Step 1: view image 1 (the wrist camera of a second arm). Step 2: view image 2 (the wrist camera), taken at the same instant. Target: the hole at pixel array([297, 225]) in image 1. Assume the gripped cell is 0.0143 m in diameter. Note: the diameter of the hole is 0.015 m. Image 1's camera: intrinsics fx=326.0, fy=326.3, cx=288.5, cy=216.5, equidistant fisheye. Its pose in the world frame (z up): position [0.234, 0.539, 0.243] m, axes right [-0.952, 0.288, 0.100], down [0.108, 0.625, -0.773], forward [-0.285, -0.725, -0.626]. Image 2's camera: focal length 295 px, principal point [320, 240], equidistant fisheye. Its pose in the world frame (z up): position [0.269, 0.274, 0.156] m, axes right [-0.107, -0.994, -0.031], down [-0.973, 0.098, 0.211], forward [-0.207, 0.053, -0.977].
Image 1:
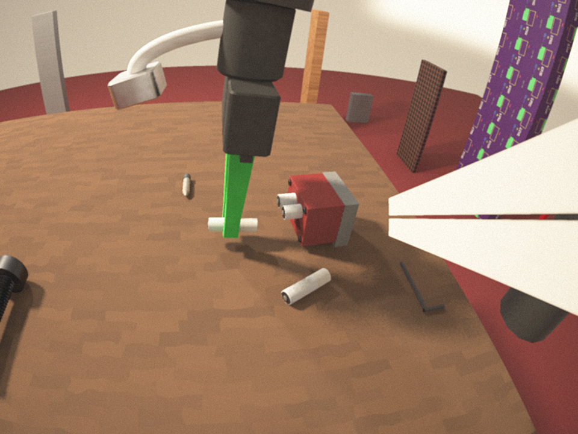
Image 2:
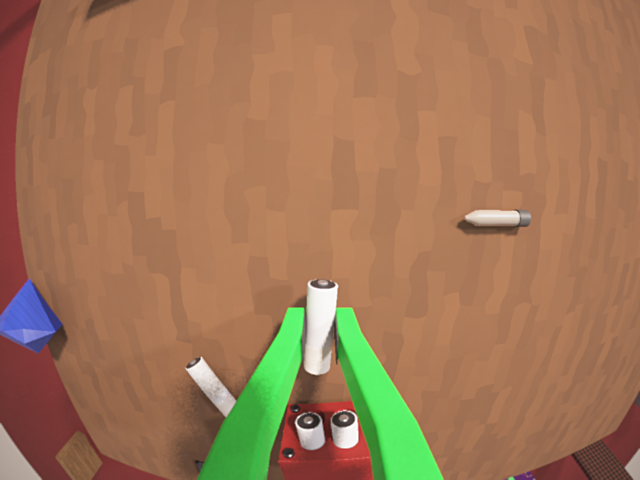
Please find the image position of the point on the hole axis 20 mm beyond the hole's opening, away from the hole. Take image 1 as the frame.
[279, 227]
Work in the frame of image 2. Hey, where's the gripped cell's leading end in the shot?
[316, 366]
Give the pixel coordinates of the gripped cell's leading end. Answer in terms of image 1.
[257, 225]
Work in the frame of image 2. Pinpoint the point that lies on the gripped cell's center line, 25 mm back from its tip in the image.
[319, 328]
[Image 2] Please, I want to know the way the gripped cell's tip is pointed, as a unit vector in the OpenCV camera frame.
[-0.06, 0.97, 0.22]
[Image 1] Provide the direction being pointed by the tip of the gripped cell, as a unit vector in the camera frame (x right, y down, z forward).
[0.99, 0.01, 0.17]
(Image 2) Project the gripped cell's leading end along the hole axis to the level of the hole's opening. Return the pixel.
[324, 418]
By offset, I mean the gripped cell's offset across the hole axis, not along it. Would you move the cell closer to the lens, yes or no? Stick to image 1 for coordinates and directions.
Yes
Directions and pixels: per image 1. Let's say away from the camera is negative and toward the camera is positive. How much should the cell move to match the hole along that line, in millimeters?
+4.3 mm
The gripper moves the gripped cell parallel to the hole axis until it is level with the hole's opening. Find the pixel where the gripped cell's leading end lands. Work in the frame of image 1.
[296, 220]
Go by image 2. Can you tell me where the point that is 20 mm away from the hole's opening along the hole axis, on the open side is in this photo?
[309, 395]
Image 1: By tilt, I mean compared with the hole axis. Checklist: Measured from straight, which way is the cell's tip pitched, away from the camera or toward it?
The tip is pitched 7° toward the camera.
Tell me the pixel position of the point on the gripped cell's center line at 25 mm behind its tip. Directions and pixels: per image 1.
[233, 224]
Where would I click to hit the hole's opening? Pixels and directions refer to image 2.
[313, 417]
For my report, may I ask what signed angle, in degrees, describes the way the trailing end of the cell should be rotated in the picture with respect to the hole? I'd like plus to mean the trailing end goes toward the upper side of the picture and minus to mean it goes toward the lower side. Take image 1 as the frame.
-7°
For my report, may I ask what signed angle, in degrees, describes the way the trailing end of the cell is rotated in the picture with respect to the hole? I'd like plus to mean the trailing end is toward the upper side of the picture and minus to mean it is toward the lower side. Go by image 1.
+7°
